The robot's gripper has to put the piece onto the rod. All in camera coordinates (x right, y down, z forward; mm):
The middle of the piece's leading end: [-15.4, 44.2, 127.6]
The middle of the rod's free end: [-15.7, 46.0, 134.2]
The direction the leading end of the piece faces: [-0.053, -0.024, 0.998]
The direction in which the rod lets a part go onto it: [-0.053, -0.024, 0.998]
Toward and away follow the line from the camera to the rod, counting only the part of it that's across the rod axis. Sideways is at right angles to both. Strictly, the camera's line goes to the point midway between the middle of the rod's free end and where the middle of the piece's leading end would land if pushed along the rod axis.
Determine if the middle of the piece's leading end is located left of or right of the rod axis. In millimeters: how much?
Left, 0.4 mm
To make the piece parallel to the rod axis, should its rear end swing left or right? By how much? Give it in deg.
0 deg
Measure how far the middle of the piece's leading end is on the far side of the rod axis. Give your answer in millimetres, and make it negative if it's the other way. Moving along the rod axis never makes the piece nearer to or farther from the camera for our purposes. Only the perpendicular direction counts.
-1.9
